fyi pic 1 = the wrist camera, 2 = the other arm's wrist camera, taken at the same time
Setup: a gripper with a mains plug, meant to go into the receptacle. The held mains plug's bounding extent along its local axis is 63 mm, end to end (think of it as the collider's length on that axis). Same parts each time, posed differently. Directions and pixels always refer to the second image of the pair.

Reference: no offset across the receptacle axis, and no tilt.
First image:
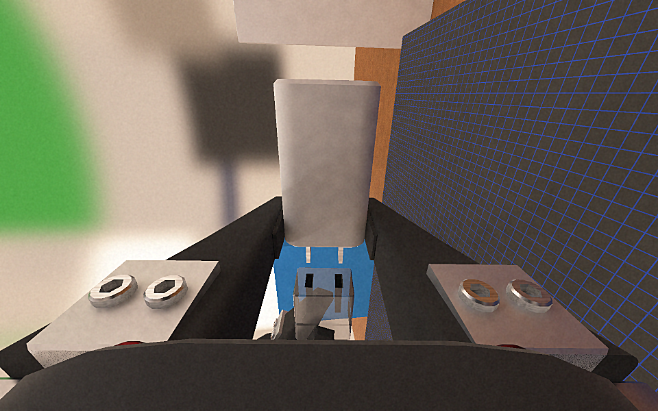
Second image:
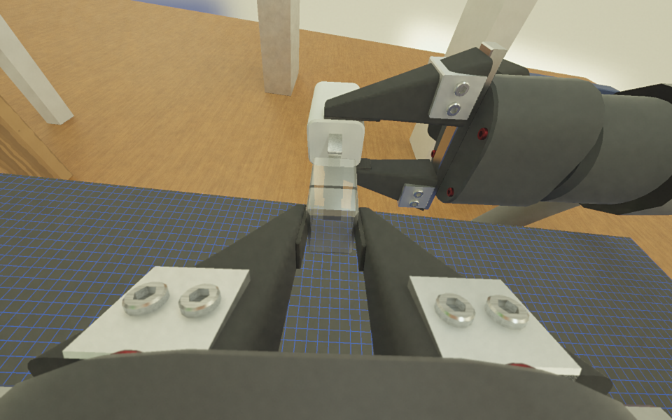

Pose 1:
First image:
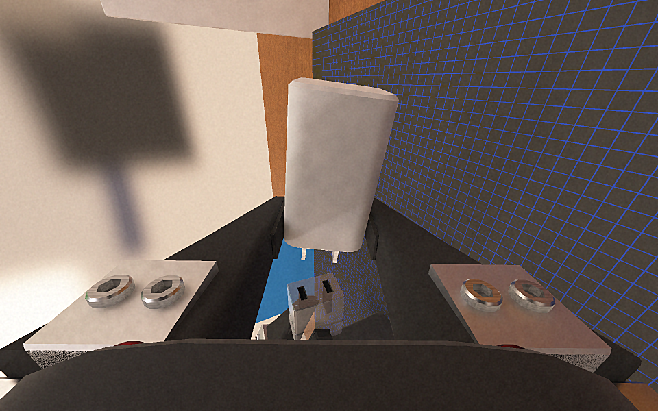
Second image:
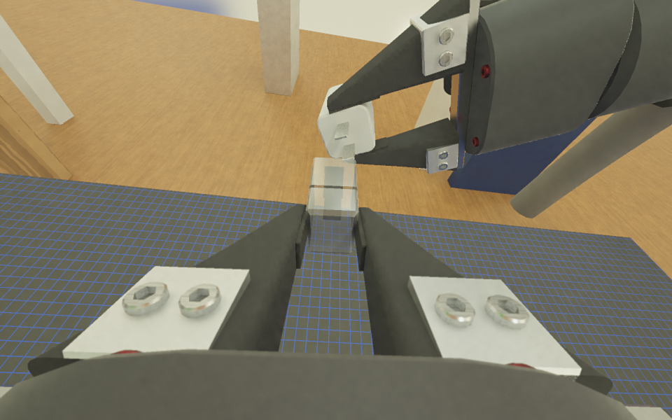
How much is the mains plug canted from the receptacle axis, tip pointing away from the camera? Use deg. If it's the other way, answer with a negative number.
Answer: -4
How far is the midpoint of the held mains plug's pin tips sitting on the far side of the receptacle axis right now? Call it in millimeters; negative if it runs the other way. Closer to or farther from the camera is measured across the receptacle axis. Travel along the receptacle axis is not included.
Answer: 0
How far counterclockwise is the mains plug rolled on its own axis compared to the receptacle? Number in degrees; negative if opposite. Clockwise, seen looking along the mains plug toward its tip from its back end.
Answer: -20

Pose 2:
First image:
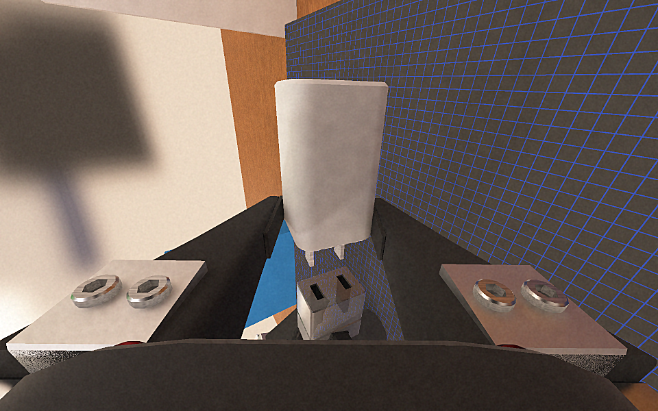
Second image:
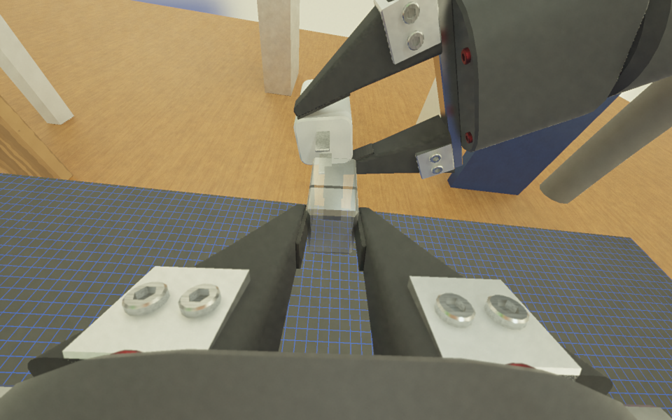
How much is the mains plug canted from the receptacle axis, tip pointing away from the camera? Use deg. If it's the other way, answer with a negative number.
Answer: 1
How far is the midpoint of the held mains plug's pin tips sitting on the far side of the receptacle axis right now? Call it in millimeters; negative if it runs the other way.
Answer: -1
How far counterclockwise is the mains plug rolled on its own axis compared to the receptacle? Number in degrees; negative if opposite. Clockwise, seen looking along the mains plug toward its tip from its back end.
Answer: -6

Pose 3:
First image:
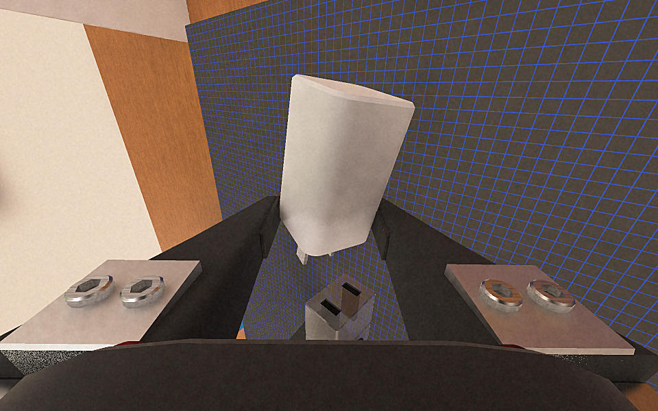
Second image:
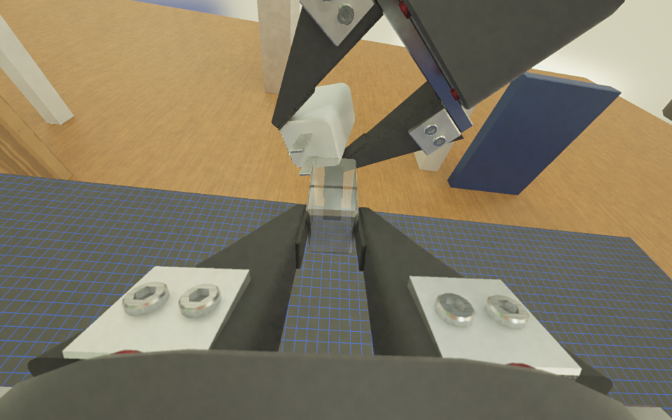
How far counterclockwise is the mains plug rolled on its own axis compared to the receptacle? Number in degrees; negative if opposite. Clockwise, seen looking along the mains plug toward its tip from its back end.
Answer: -15
